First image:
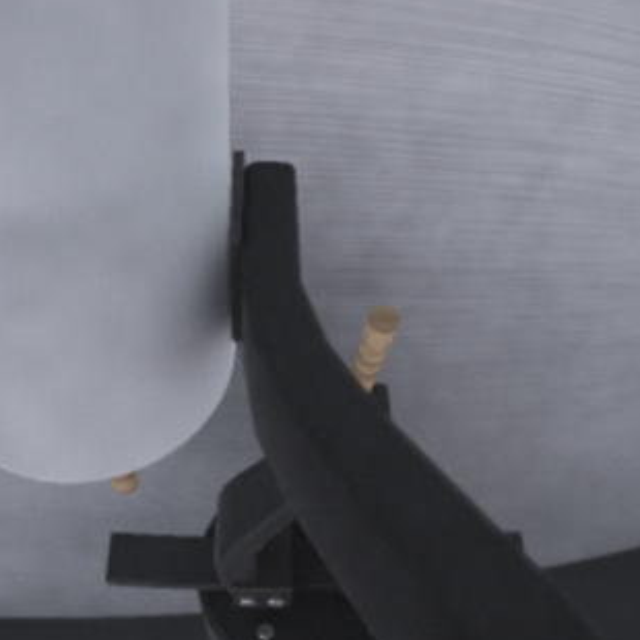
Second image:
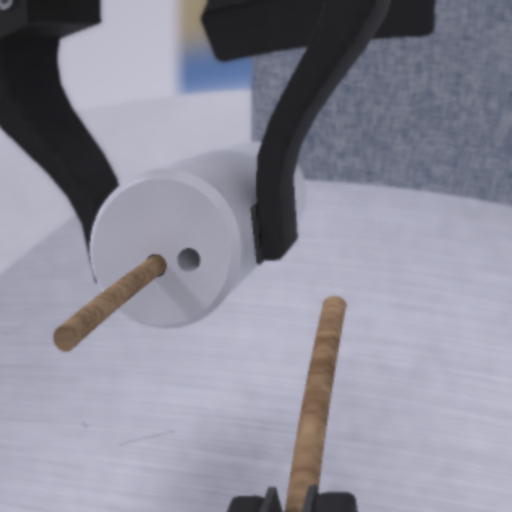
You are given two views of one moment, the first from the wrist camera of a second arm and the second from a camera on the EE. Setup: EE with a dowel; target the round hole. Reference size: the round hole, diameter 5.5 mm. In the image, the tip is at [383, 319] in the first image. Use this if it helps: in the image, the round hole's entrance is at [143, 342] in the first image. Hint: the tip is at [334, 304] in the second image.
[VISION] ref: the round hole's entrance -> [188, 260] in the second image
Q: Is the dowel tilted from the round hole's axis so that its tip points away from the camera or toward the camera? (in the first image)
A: toward

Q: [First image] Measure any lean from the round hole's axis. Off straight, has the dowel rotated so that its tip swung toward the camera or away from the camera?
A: Toward the camera

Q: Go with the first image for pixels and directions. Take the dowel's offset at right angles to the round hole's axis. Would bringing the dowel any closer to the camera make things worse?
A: No

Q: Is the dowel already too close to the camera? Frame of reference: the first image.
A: No

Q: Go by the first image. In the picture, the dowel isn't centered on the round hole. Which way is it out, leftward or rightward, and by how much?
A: Rightward, 32 mm

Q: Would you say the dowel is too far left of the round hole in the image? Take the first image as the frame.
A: No
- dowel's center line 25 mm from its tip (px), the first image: [363, 374]
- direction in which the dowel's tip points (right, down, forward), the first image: [0.05, -0.43, -0.90]
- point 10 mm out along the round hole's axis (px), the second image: [169, 274]
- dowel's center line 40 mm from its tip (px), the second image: [306, 466]
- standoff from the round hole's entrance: 8 mm
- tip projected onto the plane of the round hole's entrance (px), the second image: [341, 292]
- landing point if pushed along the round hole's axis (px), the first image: [391, 282]

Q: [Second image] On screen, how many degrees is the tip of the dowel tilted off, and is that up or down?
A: 18°, up

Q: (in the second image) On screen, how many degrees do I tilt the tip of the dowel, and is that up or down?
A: 18°, down

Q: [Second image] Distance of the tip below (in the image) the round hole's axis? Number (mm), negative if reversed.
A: +13

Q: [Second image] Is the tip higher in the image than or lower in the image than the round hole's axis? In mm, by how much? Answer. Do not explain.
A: lower, 13 mm
